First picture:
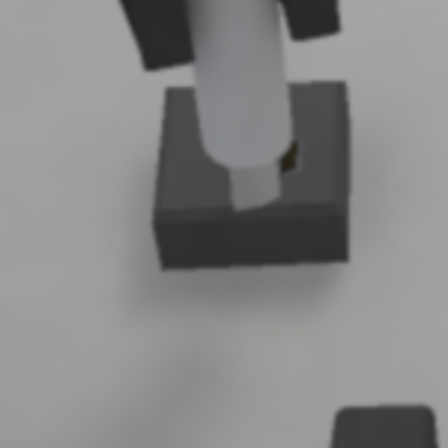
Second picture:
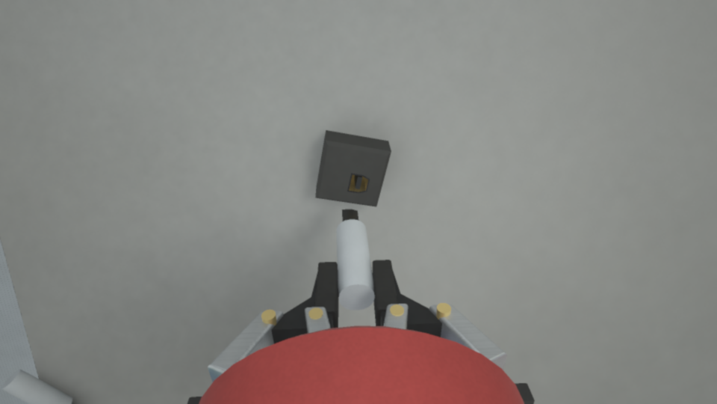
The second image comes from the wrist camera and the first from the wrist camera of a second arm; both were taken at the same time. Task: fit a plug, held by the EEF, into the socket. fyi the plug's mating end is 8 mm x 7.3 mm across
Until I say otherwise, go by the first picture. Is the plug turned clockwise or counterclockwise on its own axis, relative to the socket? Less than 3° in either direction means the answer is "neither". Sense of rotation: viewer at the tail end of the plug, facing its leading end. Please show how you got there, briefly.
Across its leading end, its midline runs from (230, 192) to (276, 183)
Matched to the socket, that would run from (229, 188) to (277, 187)
So it's rolled about 13° counterclockwise
=> Counterclockwise

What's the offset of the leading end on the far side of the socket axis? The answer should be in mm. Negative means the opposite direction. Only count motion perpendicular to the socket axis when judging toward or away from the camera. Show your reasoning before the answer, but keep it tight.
The first picture: leading end at (253, 188), socket at (273, 156)
The second picture: leading end at (350, 215), socket at (358, 183)
Let g be the gap along the axis, d the offset away from the first picture's camera, and s the offset to the right in the first picture
s ≈ -3.8 mm
In the first picture it looks -4.5 mm out along the axis: 0.68 g + 0.73 d + 0.01 s = -4.5
In the second picture it looks 14.4 mm out along the axis: 0.49 g - 0.86 d + 0.12 s = 14.4
Solving: g = 7.4 mm, d = -13.0 mm
=> -13.0

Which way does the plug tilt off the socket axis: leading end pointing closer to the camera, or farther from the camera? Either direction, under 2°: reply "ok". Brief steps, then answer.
Leading end at (253, 188)
30 mm back along its center line: (237, 53)
If it were straight, that would be at (232, 51)
The difference has a component of 2.5 px closer to the camera
At about 4.82 px/mm, that's 2.5 / 4.82 = 0.5 mm
Its tail end leans asin(0.5 / 30) = 1° that way, so its leading end points farther from the camera
=> ok

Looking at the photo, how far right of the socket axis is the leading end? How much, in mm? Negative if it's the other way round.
-3.8

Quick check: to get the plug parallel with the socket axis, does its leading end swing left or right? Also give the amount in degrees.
Right, 1°

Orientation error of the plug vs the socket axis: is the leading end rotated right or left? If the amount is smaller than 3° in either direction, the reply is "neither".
neither
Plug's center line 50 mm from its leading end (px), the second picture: (356, 294)
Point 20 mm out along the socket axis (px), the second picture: (361, 206)
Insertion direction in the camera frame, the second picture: [-0.05, -0.52, 0.85]
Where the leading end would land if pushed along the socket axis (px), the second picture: (349, 207)
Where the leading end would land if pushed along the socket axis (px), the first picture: (258, 219)
